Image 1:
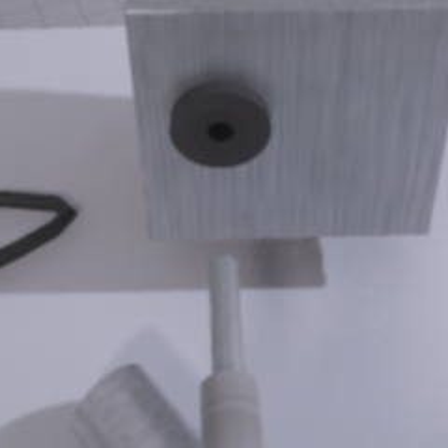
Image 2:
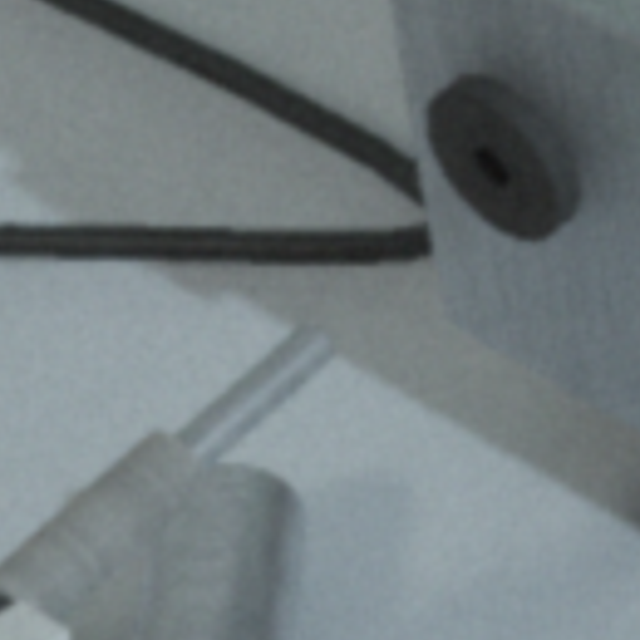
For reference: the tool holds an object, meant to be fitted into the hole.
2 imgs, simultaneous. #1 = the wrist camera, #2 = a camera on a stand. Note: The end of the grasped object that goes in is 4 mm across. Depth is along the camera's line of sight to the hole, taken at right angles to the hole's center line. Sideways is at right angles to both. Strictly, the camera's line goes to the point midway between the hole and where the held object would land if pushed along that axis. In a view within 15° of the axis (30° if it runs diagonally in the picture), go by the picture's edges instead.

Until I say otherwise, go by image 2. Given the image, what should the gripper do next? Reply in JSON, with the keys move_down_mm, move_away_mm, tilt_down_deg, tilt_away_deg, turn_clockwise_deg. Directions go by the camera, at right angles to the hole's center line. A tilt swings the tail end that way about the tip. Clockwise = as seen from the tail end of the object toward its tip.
{"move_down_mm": -2.2, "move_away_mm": -2.2, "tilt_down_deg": -2, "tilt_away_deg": 2, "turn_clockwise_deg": 0}
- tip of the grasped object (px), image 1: x=222, y=261
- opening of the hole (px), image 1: x=220, y=131
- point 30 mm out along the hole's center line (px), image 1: x=219, y=294
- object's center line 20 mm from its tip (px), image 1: x=230, y=403
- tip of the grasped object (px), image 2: x=321, y=337
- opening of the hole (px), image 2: x=491, y=166
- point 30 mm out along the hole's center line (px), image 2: x=251, y=360
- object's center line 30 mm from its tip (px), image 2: x=77, y=551
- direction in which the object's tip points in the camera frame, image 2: [0.59, -0.57, 0.57]
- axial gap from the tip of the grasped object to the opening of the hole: 22.4 mm
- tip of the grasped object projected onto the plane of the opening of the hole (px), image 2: x=498, y=194
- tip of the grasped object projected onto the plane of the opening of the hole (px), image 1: x=222, y=146
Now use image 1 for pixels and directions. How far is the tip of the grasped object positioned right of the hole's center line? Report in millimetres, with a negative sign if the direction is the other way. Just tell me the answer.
0.4
